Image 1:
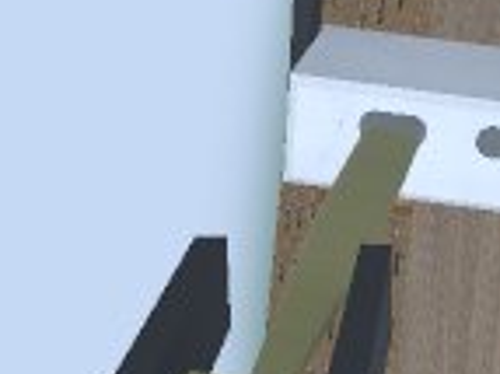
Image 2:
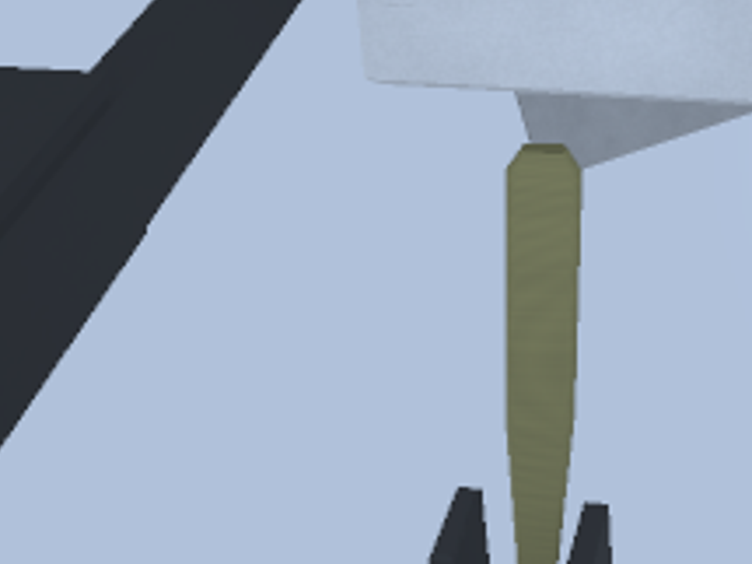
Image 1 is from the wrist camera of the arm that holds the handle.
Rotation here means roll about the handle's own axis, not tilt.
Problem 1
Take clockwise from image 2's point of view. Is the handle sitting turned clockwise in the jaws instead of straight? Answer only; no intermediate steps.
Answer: No
